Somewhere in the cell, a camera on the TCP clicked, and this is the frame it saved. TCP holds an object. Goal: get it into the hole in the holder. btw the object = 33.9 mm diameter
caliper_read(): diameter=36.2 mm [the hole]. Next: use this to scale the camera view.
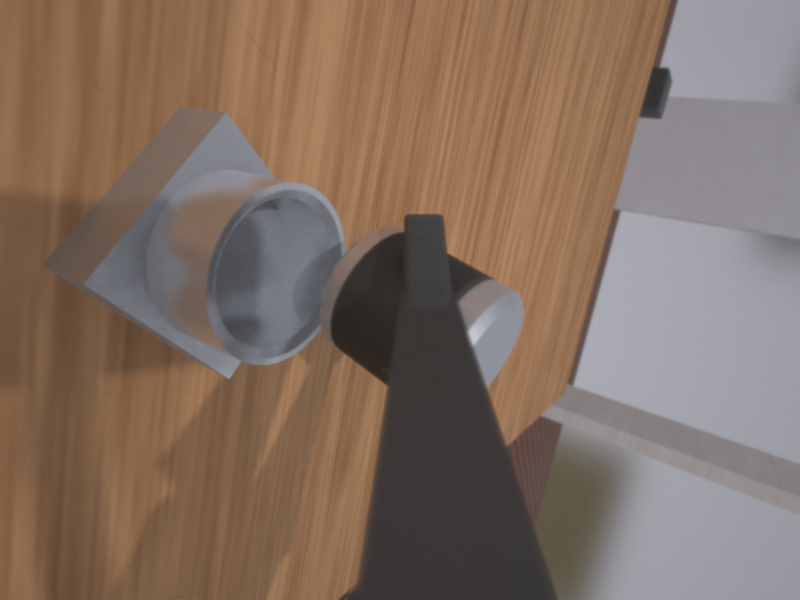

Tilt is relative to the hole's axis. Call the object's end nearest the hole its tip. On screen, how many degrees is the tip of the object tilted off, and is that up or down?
13.7°, up
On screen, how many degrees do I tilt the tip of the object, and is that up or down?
13.7°, down
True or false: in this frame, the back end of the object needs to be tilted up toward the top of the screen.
True
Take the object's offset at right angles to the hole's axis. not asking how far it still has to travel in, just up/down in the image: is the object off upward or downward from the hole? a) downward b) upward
b
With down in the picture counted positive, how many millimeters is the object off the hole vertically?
-4 mm
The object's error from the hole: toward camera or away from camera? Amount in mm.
Away from camera, 17 mm.
